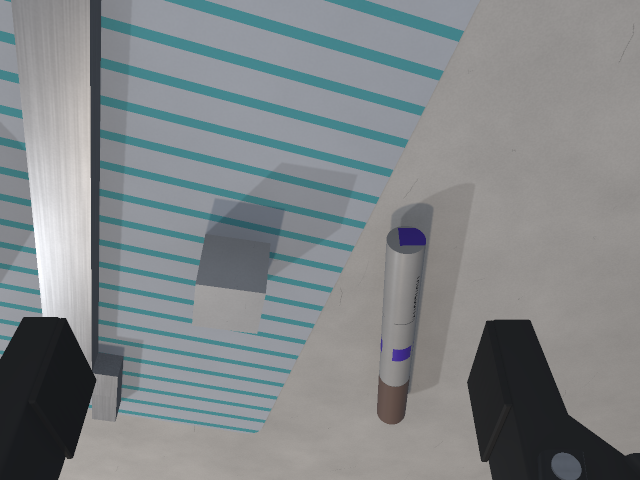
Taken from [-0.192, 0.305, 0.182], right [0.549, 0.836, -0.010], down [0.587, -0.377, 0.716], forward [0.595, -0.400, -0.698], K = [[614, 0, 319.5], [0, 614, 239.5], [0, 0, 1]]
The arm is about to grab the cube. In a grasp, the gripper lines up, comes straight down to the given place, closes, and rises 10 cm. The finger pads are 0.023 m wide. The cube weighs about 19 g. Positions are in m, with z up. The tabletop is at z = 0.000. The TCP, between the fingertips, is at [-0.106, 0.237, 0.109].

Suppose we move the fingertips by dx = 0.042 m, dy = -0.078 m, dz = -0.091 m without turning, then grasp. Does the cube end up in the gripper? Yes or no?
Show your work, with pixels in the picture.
Open fingertips: [94, 268] and [299, 269]
Their height above the table: 0.018 m
Way in: clear.
The fingers overlap it by 0.010 m from their tips.
Width at the pads: 0.027 m
Once gripped, the pads press on it head-on.
Weight: about 19 g
Center of mass: [231, 284], 0.010 m horizontally from the middle of where it's gripped
The pads can hold that.
Answer: Yes

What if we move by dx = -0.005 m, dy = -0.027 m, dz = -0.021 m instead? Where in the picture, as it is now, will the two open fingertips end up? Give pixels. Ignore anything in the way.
[17, 302] and [351, 303]

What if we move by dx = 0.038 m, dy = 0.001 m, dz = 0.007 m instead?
[199, 450] and [547, 453]
